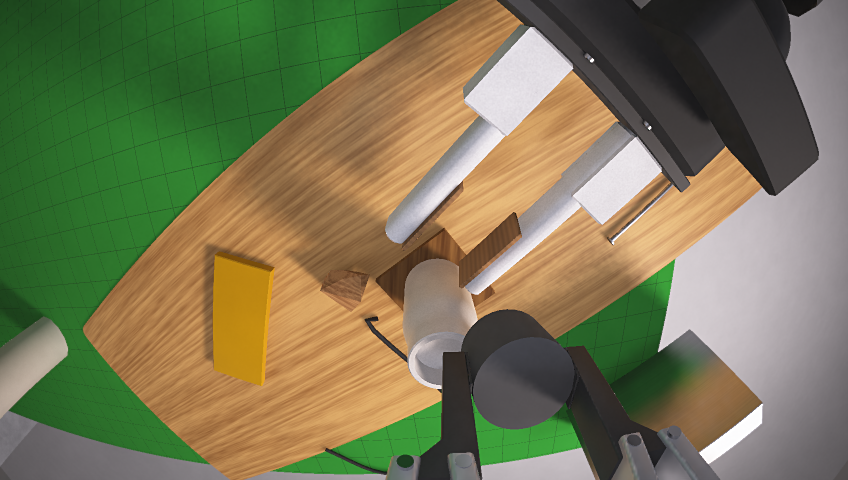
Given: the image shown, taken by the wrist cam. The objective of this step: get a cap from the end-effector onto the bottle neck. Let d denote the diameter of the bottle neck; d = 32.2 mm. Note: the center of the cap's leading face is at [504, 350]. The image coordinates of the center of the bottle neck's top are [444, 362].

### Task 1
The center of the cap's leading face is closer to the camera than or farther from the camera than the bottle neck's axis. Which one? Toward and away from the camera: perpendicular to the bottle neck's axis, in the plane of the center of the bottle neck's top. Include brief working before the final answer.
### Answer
Leading end at [504, 350], bottle neck at [444, 362]
Gap along the axis ≈ 4.0 mm
Pushed straight on, it lands at [502, 345]
Its miss has a component of 4.5 px closer to the camera
Scale that way ≈ 1.81 px/mm
Offset = 4.5 / 1.81 = 2.5 mm
Final answer: Closer
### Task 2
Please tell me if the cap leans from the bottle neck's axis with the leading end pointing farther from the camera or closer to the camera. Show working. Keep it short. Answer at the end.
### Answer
Leading end at [504, 350]
30 mm back along its center line: [524, 383]
If it were straight, that would be at [519, 397]
The difference has a component of 11.6 px closer to the camera
At about 1.97 px/mm, that's 11.6 / 1.97 = 5.9 mm
Its back end leans asin(5.9 / 30) = 11° that way, so its leading end points farther from the camera
Final answer: Farther
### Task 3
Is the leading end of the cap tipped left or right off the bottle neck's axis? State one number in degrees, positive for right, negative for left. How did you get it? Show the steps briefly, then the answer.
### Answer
Leading end at [504, 350]
30 mm back along its center line: [524, 383]
If it were straight, that would be at [519, 397]
The difference has a component of 6.3 px right
At about 2.79 px/mm, that's 6.3 / 2.79 = 2.3 mm
Its back end leans asin(2.3 / 30) = 4° that way, so its leading end points left
Final answer: -4
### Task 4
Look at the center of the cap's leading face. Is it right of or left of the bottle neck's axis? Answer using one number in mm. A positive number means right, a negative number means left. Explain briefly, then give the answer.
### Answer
Leading end at [504, 350], bottle neck at [444, 362]
Gap along the axis ≈ 4.0 mm
Pushed straight on, it lands at [502, 345]
Its miss has a component of 60.6 px right
Scale that way ≈ 2.31 px/mm
Offset = 60.6 / 2.31 = 26.2 mm
Final answer: +26.2
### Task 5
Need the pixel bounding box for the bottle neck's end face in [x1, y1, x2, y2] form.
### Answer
[408, 333, 479, 388]
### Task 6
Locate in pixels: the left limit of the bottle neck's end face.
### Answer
[409, 369]
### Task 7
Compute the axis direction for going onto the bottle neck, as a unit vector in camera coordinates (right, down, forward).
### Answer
[-0.02, -0.33, 0.94]
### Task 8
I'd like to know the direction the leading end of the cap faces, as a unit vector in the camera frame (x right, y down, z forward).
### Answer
[-0.05, -0.13, 0.99]
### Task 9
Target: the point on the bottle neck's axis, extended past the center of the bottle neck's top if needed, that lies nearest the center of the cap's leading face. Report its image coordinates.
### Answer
[444, 368]
